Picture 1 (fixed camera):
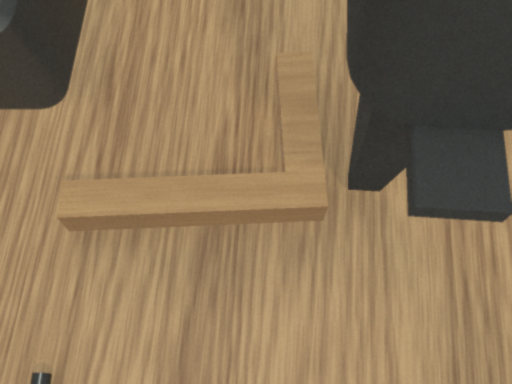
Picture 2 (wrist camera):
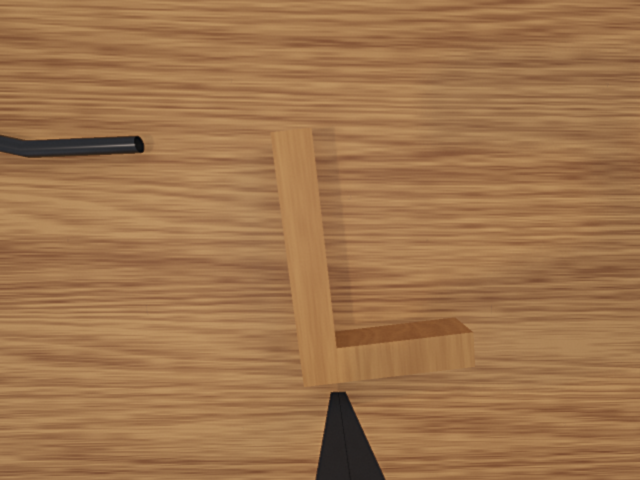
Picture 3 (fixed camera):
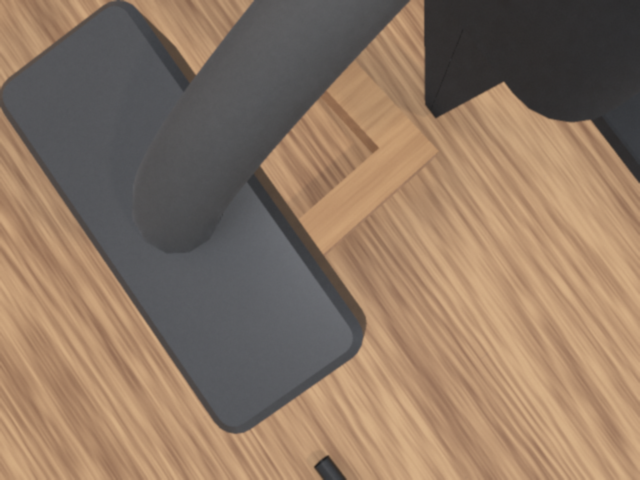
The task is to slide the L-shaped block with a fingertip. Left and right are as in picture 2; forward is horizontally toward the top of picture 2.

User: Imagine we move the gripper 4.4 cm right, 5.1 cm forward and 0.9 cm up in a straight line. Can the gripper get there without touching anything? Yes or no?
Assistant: No
